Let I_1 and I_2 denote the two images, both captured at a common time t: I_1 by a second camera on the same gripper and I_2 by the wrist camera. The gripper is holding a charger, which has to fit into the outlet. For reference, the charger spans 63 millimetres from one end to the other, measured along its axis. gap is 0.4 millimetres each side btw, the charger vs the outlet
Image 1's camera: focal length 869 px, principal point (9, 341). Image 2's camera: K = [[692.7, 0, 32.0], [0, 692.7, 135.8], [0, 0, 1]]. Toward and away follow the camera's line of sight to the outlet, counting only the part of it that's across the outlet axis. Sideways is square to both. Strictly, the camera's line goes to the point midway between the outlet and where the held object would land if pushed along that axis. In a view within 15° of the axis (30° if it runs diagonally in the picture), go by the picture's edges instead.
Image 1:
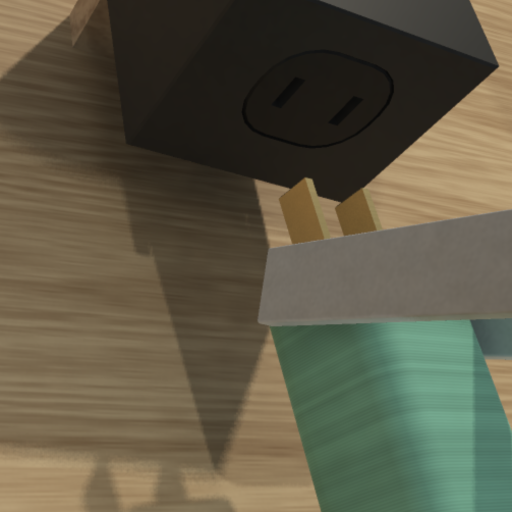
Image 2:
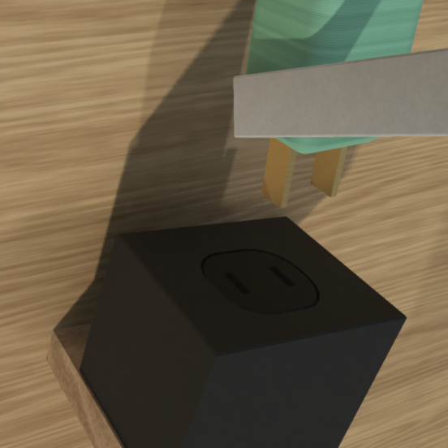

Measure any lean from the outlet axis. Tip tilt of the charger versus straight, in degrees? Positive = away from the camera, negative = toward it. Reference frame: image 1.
-9°
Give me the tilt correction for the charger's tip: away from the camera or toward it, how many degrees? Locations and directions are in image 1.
Away from the camera, 9°
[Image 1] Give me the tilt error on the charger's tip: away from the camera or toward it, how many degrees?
Toward the camera, 9°
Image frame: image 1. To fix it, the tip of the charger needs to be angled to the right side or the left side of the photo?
It needs to be angled to the right side.
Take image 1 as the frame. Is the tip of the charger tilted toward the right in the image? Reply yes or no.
no
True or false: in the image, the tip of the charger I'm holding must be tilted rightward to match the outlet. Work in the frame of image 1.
True
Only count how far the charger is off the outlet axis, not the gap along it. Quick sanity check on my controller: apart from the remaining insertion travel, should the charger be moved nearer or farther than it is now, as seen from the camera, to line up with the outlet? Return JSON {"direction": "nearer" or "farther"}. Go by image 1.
{"direction": "farther"}
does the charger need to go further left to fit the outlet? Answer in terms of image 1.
no
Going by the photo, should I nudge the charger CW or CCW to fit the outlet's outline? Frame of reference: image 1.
Nudge it 3° CCW.
